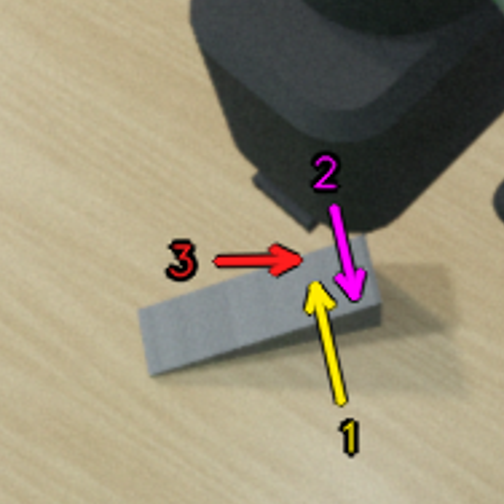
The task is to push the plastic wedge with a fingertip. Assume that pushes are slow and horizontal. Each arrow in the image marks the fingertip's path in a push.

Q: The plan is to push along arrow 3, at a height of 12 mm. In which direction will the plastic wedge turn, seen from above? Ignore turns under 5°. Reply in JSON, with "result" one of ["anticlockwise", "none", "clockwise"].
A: {"result": "none"}
